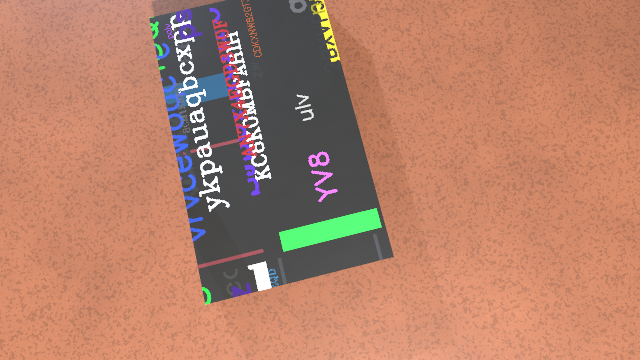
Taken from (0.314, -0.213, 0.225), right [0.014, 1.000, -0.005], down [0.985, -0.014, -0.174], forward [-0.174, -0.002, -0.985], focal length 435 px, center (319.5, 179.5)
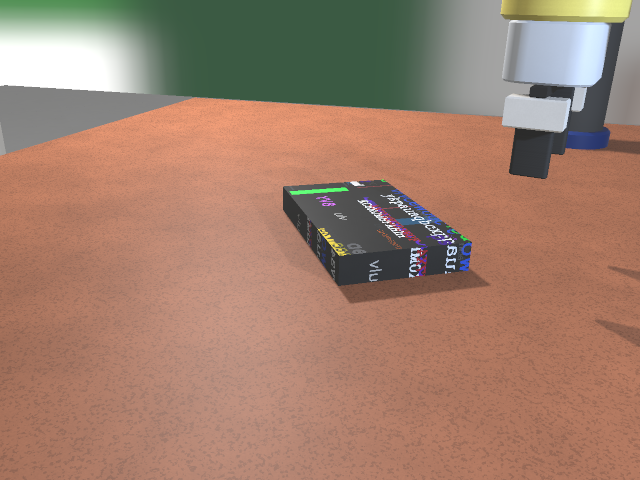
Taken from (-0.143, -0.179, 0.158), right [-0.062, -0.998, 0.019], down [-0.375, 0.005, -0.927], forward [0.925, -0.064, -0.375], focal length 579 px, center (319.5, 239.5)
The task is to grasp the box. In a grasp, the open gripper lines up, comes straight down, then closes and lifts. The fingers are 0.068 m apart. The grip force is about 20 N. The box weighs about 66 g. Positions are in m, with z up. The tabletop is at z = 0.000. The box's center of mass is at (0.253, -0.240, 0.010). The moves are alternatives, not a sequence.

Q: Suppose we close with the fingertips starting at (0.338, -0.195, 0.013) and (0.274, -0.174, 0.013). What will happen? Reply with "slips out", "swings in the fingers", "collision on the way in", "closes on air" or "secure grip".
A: slips out

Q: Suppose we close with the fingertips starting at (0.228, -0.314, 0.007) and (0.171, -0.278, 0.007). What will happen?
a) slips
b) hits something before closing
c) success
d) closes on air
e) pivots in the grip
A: a
